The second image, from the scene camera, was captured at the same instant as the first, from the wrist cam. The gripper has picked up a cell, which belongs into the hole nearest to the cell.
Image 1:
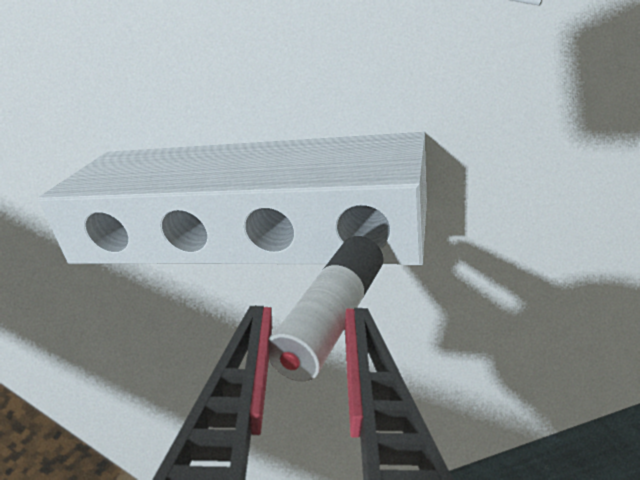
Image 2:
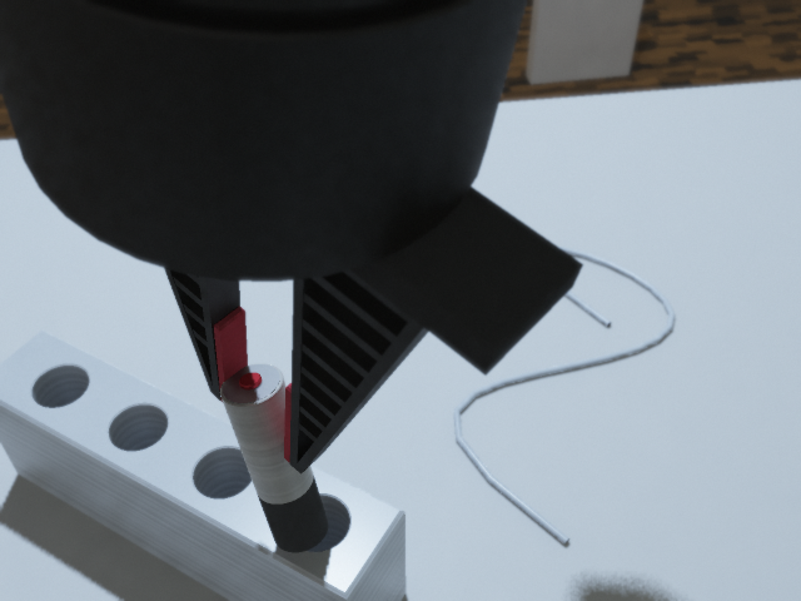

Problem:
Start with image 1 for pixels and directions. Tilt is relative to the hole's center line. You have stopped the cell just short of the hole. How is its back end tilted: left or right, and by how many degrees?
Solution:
Left, 12°
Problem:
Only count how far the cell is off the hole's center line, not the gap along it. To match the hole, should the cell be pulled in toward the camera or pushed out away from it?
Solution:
Pulled in
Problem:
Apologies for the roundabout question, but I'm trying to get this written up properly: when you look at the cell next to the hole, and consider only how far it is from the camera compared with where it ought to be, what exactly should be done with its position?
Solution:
Move it closer to the camera
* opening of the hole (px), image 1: (363, 229)
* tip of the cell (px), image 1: (362, 255)
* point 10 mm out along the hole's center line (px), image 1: (358, 246)
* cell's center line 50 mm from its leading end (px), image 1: (290, 359)
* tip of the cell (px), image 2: (301, 530)
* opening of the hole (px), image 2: (318, 521)
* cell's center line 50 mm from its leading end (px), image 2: (251, 383)
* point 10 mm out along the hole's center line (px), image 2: (315, 500)
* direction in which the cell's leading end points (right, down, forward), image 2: [0.15, 0.81, 0.57]
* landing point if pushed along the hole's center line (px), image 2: (302, 540)
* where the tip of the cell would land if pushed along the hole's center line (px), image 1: (364, 247)
